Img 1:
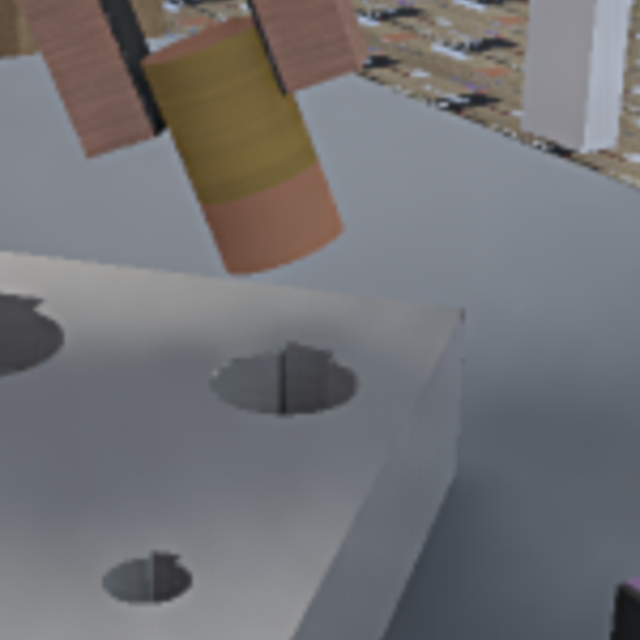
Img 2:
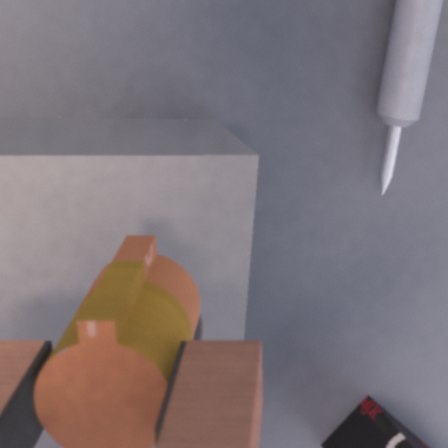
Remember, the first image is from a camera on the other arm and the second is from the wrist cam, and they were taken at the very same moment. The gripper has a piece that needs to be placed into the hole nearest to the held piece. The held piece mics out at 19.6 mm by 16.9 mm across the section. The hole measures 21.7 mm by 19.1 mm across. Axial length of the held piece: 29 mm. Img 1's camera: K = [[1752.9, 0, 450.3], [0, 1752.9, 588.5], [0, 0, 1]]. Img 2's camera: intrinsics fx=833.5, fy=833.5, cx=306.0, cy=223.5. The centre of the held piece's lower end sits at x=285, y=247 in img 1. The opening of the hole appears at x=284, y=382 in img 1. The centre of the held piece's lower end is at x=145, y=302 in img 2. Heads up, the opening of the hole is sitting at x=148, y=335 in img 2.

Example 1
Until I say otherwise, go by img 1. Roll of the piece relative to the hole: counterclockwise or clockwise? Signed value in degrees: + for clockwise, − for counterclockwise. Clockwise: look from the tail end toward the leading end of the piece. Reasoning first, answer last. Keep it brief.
Across its leading end, its midline runs from x=228, y=265 to x=342, y=230
Matched to the hole, that would run from x=229, y=262 to x=341, y=232
So it's rolled about 6° counterclockwise
Answer: -6

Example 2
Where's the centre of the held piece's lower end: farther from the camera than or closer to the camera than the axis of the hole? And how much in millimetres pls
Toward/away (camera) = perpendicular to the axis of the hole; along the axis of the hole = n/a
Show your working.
Img 1: leading end at x=285, y=247, hole at x=284, y=382
Img 2: leading end at x=145, y=302, hole at x=148, y=335
Let g be the gap along the axis, d the offset away from img 1's camera, and s the offset to the right in img 1
s ≈ 0.0 mm
In img 1 it looks 17.9 mm out along the axis: 0.91 g + 0.42 d = 17.9
In img 2 it looks -4.7 mm out along the axis: 0.49 g - 0.86 d + 0.11 s = -4.7
Solving: g = 13.6 mm, d = 13.2 mm
Answer: Farther, 13.2 mm

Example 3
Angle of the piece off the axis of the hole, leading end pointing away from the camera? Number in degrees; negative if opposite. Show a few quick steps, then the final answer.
If it were straight, the piece would be seen about 70° from end-on
It's seen about 76° from end-on
Its tail end leans 76 - 70 = 6° farther from the camera, so its leading end points closer to the camera
Answer: -6
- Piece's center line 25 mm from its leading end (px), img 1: x=213, y=66
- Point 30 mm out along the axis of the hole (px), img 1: x=284, y=158
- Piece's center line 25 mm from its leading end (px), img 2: x=109, y=387
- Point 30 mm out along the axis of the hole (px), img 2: x=191, y=429
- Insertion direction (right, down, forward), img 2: [-0.37, -0.33, 0.87]
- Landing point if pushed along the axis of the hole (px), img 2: x=129, y=269
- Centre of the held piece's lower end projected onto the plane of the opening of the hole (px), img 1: x=285, y=342

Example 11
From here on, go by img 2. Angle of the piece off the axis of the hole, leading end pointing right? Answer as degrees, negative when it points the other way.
20
